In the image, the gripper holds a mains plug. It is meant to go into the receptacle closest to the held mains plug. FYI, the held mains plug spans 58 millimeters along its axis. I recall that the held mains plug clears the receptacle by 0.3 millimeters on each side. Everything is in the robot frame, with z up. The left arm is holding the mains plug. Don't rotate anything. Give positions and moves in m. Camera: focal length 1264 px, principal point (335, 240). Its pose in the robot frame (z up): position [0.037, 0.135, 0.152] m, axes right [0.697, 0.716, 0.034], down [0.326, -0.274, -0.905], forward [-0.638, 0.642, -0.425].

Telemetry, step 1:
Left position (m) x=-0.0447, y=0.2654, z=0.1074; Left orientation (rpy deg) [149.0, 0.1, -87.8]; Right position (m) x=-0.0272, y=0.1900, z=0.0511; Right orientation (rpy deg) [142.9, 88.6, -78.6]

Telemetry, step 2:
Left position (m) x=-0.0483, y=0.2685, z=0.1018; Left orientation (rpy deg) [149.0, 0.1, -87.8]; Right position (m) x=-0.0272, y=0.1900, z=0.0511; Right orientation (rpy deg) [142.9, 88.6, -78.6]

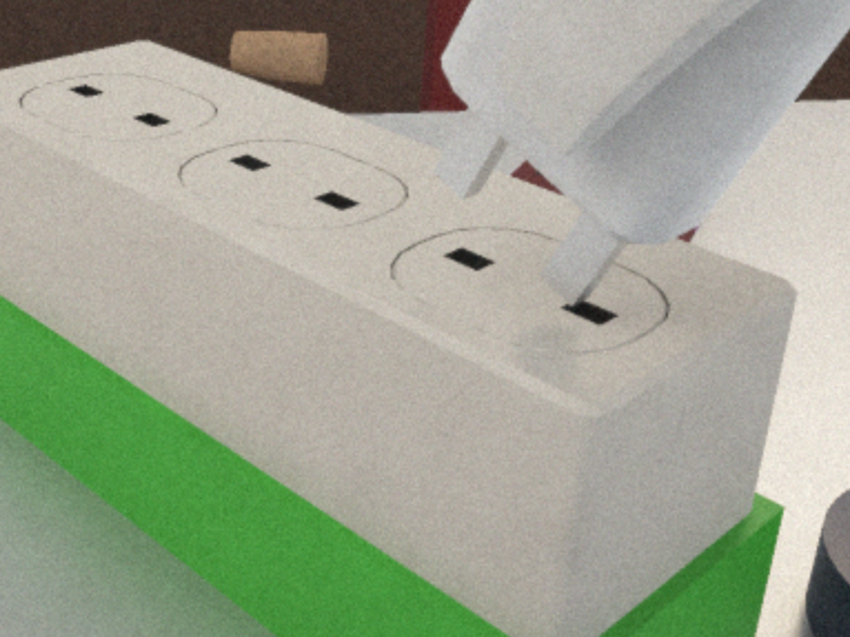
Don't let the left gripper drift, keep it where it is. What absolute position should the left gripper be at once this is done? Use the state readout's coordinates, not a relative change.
x=-0.0483, y=0.2685, z=0.1018
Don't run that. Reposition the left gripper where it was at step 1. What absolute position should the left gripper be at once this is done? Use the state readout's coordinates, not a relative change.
x=-0.0447, y=0.2654, z=0.1074
